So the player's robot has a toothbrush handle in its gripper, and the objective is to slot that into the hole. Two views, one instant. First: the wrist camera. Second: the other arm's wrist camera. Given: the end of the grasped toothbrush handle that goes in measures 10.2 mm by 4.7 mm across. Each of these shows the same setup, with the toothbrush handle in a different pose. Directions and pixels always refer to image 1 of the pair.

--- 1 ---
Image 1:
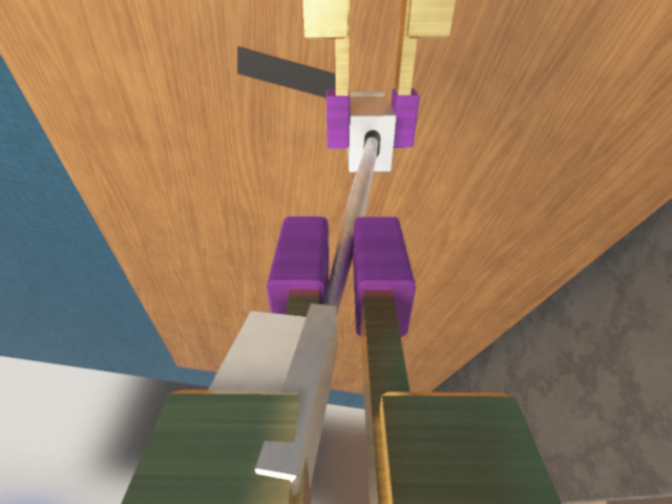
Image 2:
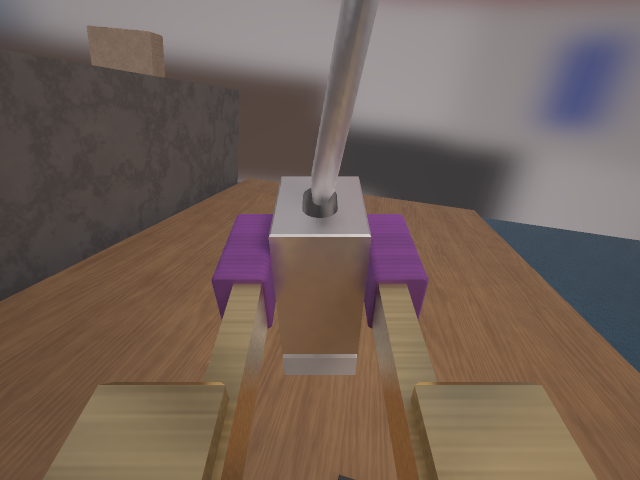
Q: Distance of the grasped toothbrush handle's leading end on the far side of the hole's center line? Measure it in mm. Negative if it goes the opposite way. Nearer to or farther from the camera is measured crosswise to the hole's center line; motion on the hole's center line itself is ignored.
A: 0.8
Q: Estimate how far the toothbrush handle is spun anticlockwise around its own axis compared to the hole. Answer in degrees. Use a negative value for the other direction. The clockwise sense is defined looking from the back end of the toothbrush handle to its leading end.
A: 0
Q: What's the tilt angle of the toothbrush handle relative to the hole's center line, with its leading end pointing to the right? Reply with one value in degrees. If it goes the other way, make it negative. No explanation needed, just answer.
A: 8
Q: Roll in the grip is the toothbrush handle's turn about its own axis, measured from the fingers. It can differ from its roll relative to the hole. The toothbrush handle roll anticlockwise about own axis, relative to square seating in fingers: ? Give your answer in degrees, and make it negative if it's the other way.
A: 0
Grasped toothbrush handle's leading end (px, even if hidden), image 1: (372, 147)

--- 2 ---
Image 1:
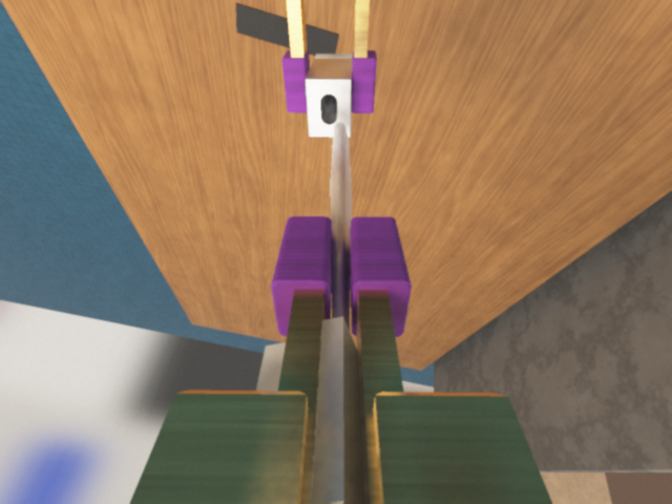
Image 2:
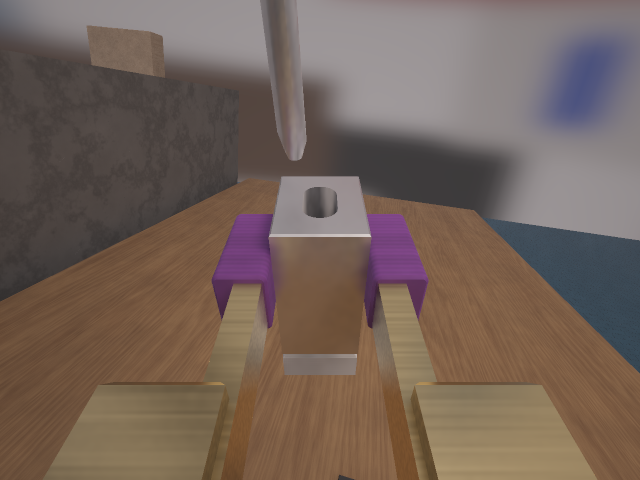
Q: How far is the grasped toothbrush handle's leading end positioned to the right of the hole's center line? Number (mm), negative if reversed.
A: 6.5
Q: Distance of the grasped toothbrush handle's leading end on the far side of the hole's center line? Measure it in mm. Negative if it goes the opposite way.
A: 5.2
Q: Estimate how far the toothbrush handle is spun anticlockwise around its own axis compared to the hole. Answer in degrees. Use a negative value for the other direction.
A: 17
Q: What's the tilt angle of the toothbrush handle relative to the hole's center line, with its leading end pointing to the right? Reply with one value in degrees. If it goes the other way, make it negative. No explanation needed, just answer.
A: -2
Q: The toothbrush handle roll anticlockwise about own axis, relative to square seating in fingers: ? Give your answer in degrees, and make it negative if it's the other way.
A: 17
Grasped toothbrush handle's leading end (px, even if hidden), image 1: (341, 131)

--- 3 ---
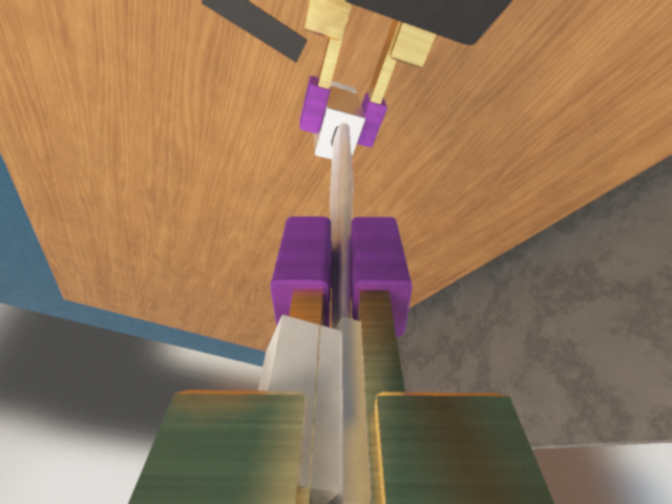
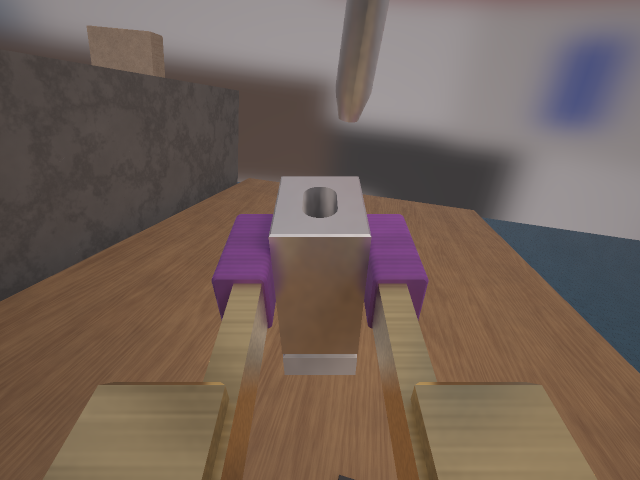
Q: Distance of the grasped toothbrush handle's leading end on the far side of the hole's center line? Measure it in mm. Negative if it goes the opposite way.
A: -11.6
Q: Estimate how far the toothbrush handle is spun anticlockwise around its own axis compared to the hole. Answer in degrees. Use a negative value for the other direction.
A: -5
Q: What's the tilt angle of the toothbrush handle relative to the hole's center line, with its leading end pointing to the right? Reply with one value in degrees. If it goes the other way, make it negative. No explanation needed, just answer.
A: 4
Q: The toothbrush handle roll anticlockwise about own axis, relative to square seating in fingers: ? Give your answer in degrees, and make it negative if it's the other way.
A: -22
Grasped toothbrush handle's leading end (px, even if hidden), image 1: (341, 131)

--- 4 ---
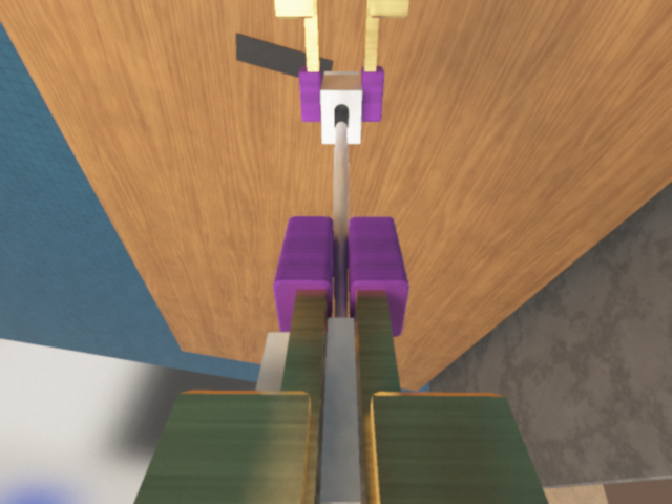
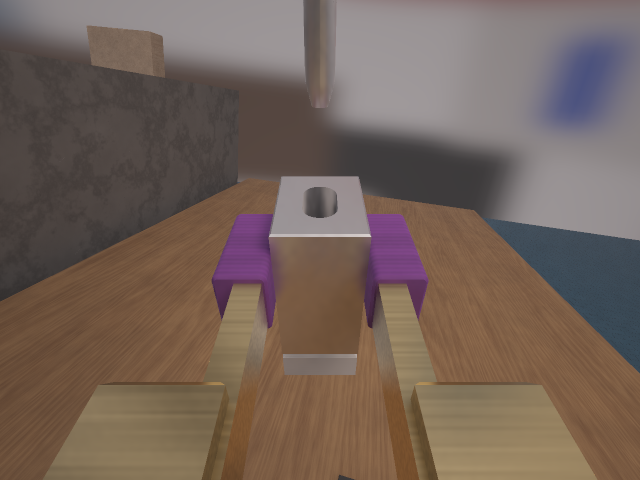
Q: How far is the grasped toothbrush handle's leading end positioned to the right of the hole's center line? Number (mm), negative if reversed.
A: 0.0
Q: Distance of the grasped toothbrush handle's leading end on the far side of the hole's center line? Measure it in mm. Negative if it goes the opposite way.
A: 0.0
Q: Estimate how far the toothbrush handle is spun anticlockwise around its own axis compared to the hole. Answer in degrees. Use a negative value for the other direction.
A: 0
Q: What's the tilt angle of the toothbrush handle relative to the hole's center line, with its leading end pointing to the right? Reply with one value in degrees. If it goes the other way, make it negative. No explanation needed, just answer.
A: 0
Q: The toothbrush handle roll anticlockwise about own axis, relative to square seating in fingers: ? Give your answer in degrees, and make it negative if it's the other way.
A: 0
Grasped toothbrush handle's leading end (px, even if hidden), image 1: (341, 131)

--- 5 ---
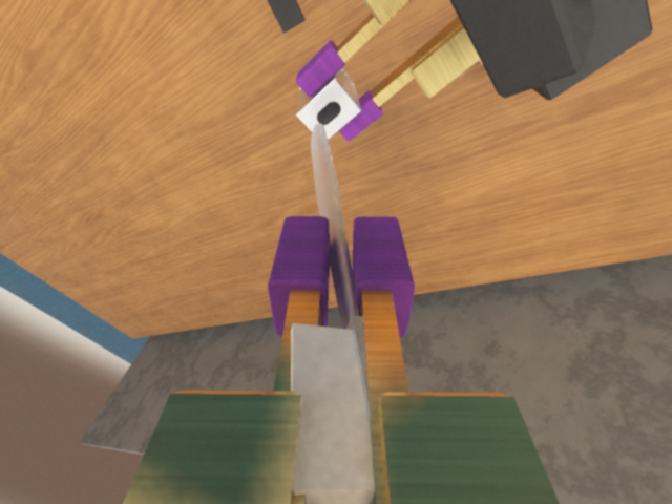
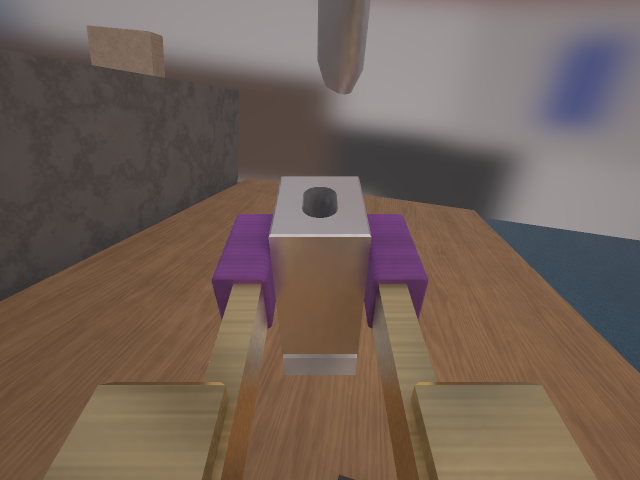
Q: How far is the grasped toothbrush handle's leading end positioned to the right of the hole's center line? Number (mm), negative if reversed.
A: -5.4
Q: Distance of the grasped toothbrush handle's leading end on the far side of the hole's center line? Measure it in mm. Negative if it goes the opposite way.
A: 0.3
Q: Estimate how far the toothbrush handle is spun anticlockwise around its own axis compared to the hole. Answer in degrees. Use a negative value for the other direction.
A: 33
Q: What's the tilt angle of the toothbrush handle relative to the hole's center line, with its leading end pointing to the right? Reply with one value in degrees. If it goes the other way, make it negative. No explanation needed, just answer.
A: -3
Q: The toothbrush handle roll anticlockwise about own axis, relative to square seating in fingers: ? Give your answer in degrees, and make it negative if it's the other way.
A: -16
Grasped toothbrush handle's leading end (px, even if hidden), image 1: (317, 132)
